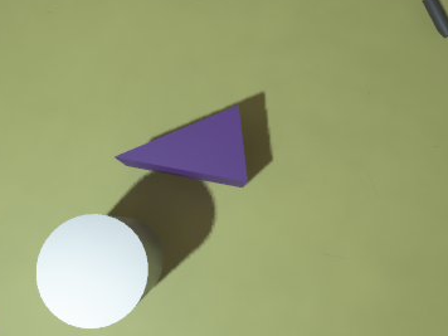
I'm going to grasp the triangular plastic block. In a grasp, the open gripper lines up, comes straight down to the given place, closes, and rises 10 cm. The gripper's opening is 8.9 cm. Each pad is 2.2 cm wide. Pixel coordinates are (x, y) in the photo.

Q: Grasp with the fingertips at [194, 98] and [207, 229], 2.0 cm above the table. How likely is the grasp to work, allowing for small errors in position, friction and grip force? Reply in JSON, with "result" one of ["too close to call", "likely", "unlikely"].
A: {"result": "likely"}
